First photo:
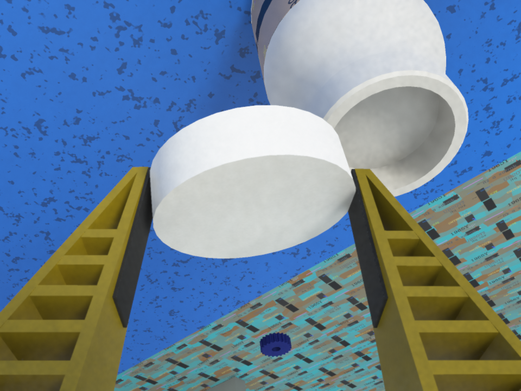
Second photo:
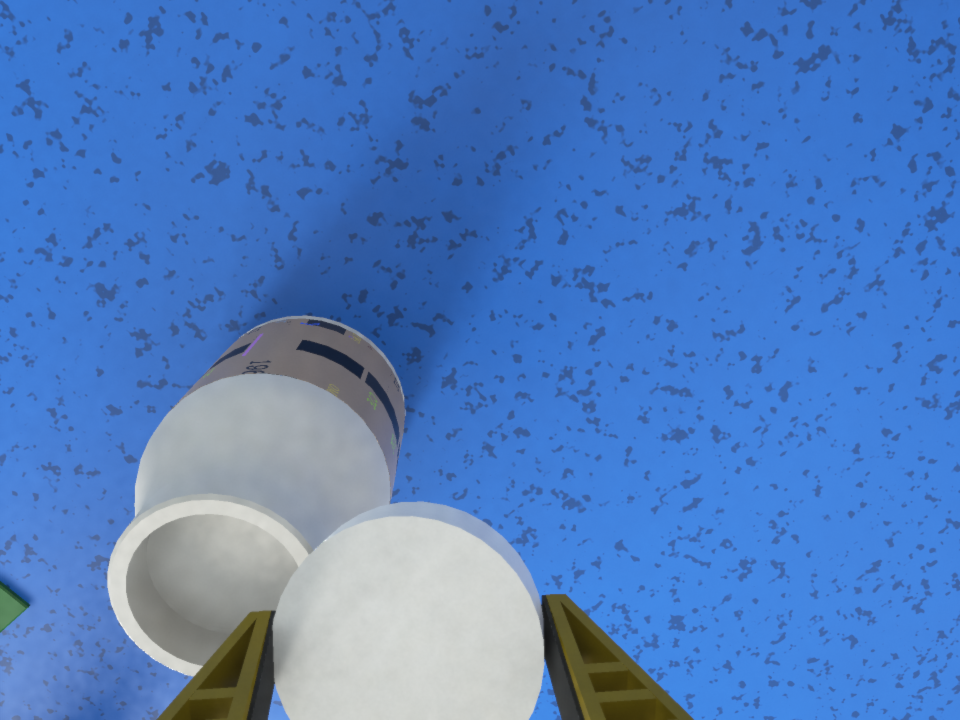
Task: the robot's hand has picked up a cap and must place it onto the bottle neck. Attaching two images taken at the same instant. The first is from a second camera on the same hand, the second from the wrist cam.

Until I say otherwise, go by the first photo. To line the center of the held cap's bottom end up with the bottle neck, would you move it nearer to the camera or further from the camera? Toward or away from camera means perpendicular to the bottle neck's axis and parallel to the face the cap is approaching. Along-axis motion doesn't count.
Further

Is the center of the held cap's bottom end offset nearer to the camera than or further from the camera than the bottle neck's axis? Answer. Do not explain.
Nearer

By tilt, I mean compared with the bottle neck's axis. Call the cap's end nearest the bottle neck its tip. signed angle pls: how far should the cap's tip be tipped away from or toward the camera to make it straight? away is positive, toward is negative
+17.4°

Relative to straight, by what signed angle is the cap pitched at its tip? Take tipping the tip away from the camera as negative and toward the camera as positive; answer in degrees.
+17.4°
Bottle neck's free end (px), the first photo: (390, 144)
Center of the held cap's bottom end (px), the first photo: (247, 170)
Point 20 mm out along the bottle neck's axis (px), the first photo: (414, 188)
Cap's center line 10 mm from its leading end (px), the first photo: (253, 202)
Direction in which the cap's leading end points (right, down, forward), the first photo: [-0.18, -0.85, 0.50]
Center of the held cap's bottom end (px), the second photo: (417, 627)
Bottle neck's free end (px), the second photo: (216, 593)
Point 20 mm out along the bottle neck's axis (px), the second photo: (186, 654)
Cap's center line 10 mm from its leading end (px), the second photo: (409, 645)
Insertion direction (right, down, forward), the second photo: [-0.02, -0.31, 0.95]
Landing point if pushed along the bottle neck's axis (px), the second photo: (419, 597)
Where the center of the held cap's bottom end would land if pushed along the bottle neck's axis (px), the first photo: (244, 147)
